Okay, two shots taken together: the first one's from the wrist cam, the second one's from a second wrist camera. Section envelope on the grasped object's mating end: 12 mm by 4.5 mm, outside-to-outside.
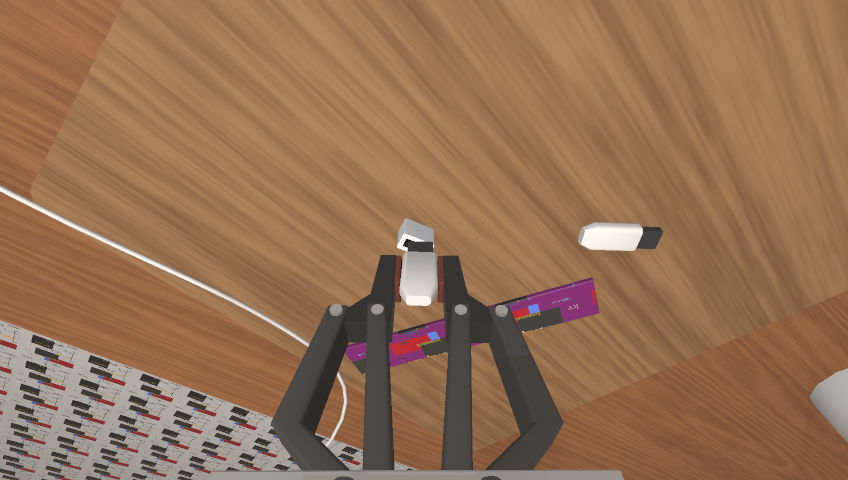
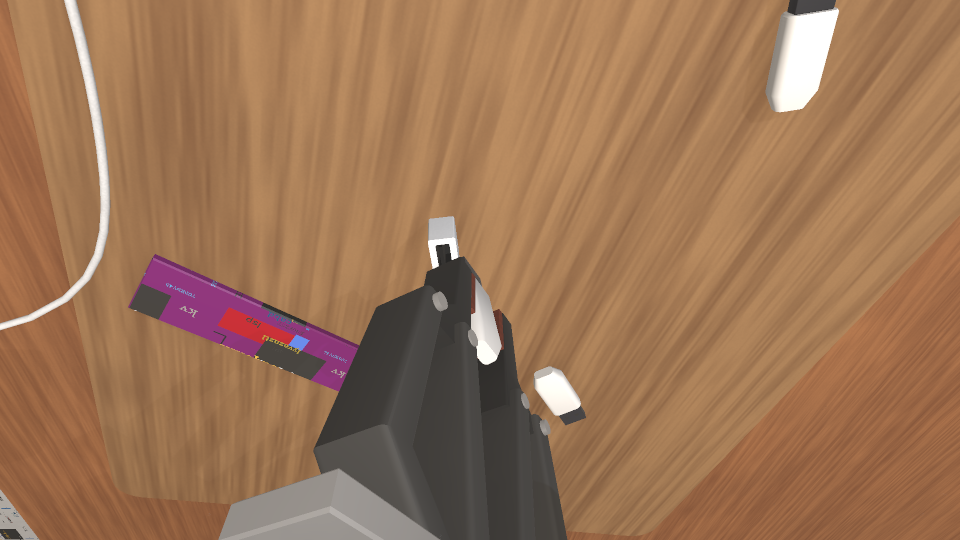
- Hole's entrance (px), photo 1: (415,246)
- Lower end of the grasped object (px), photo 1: (420,245)
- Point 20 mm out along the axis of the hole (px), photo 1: (414,270)
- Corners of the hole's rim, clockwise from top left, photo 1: (406,238), (428,246), (424,254), (402,245)
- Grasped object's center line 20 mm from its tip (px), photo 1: (419,268)
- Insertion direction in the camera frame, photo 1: [0.00, -0.58, 0.82]
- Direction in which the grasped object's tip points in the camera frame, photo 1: [0.01, -0.51, 0.86]
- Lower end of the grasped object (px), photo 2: (466,270)
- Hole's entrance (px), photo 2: (444,258)
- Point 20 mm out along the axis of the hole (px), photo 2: (445,292)
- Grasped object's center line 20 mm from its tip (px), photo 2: (473,304)
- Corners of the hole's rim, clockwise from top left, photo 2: (435,245), (449,243), (453,271), (439,272)
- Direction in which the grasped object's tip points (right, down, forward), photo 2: [-0.14, -0.56, 0.82]
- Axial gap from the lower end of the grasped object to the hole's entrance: 0.010 m
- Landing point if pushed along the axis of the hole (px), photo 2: (465,254)
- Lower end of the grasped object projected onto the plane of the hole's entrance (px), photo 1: (420,234)
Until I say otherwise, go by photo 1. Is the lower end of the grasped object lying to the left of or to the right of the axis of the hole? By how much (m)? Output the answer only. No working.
0.003 m right
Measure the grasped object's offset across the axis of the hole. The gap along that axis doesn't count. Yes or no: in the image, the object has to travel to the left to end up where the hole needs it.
Yes
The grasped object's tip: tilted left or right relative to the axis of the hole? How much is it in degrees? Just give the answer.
1° right
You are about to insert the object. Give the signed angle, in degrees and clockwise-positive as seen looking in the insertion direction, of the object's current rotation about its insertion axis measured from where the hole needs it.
-24°
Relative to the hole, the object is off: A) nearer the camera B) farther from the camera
A
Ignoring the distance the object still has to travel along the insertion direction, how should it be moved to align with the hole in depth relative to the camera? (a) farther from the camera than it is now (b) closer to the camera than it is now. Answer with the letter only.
a
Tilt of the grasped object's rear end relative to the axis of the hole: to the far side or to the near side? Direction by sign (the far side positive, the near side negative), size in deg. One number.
-5
